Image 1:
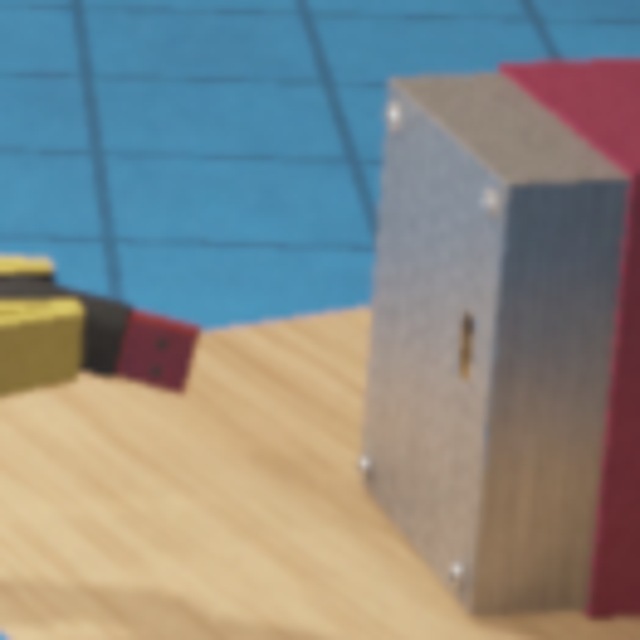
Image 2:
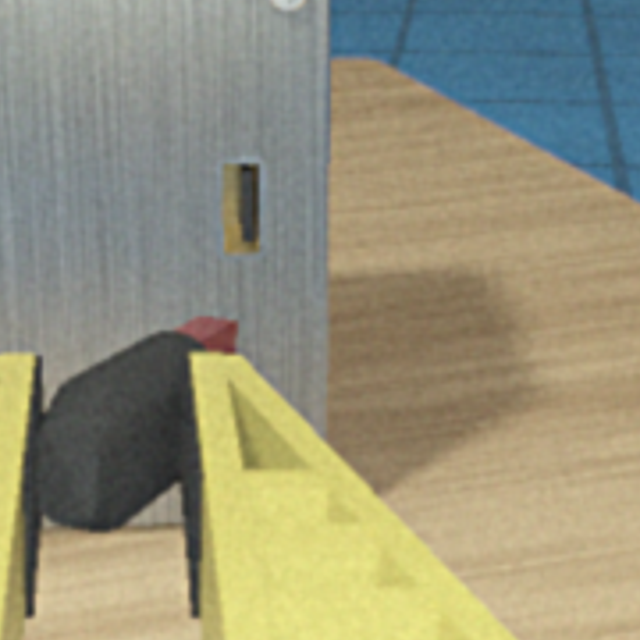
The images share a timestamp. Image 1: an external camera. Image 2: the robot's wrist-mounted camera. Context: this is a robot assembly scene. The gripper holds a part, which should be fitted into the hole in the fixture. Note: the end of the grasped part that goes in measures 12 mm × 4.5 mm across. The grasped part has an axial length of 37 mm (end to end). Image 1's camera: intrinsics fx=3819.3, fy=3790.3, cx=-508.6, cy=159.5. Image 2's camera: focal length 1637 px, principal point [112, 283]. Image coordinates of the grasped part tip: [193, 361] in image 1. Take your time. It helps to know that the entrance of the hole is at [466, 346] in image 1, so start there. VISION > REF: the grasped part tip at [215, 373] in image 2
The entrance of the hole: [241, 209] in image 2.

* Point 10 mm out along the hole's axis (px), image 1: [409, 349]
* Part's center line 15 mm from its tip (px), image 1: [107, 338]
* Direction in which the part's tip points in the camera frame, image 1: [0.95, 0.25, -0.20]
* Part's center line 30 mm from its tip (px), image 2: [100, 449]
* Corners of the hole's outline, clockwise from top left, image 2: [222, 164], [259, 162], [260, 253], [223, 254]
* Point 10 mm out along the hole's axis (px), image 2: [247, 234]
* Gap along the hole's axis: 46.0 mm
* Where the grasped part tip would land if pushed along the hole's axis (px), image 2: [194, 231]
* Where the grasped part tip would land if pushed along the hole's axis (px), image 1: [452, 348]
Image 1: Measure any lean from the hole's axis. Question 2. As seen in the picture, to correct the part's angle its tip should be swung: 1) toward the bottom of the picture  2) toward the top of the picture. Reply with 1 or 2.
2
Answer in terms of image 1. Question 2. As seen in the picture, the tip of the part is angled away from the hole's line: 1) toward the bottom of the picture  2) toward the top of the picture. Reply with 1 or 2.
1
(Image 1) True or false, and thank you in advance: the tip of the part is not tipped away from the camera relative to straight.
True
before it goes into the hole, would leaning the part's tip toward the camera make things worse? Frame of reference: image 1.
yes
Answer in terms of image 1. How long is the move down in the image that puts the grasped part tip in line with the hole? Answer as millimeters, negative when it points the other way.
-0.2
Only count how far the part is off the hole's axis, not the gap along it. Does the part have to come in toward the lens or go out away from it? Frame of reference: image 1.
in
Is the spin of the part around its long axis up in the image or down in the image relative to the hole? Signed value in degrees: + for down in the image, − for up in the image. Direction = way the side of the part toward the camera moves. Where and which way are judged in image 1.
2
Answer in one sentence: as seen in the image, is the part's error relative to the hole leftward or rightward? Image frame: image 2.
Its error is leftward.
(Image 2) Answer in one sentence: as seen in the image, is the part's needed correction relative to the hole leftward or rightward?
Its needed correction is rightward.
